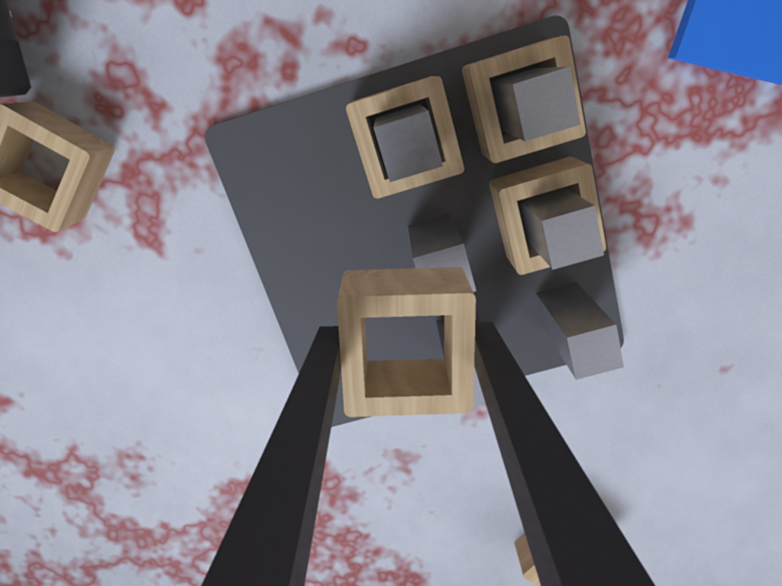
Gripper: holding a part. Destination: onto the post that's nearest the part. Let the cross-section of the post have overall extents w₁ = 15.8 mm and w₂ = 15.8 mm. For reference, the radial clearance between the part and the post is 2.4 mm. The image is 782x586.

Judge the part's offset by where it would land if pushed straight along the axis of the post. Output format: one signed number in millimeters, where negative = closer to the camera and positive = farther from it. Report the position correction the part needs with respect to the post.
-1.5

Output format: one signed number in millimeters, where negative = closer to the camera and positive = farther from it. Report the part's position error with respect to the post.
1.5

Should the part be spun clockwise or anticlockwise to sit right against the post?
anticlockwise

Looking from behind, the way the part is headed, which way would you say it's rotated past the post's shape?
Clockwise.

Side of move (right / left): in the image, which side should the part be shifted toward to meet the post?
Right

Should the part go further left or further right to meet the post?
right

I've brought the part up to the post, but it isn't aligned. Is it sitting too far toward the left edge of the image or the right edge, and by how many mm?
The left edge, 13.6 mm
